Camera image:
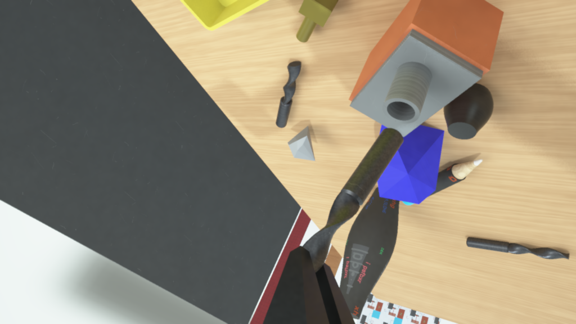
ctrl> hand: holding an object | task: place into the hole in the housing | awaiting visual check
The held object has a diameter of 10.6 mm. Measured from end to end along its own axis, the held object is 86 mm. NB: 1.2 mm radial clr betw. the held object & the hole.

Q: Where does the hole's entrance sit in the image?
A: (400, 111)
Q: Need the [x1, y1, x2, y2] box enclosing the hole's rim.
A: [387, 101, 415, 120]
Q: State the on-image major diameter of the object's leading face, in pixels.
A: 19 px
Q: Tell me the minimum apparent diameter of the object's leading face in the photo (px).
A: 11 px
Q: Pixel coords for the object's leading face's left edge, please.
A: (385, 130)
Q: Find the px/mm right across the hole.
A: 2.2
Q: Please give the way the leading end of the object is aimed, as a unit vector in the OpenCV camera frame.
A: [0.57, -0.72, 0.38]
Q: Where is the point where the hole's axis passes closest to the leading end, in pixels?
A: (393, 130)
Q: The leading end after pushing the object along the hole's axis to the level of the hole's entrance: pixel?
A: (400, 115)
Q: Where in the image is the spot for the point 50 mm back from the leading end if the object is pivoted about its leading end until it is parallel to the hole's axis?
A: (358, 231)
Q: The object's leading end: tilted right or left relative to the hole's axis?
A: Right
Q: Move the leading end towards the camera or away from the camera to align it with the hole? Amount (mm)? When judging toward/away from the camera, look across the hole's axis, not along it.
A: Towards, 3.0 mm
